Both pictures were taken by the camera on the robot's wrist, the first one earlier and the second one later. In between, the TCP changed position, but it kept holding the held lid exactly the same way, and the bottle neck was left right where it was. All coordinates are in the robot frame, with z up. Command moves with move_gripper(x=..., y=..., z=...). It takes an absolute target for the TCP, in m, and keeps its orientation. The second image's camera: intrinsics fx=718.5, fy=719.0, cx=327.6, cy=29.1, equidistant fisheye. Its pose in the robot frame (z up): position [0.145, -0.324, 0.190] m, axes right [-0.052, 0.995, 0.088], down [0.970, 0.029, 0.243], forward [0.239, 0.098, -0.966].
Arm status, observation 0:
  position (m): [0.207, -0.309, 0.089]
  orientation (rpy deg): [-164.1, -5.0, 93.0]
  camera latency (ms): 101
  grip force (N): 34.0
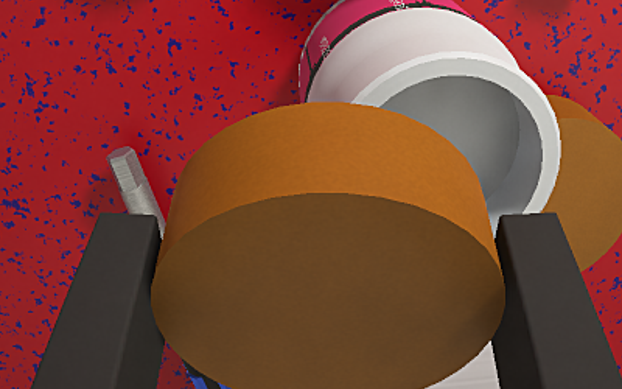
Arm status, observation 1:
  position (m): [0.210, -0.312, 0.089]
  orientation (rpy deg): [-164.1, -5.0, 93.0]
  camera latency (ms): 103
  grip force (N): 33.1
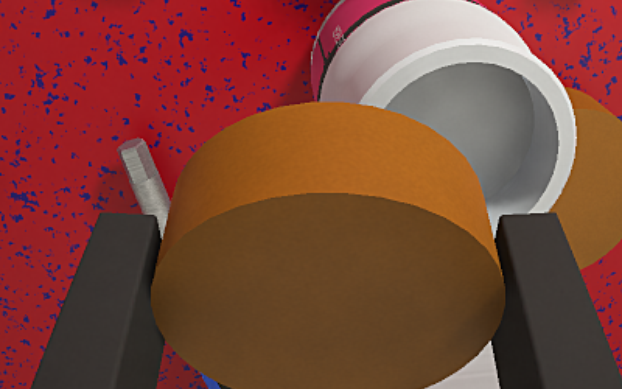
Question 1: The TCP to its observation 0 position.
move_gripper(x=0.207, y=-0.309, z=0.089)
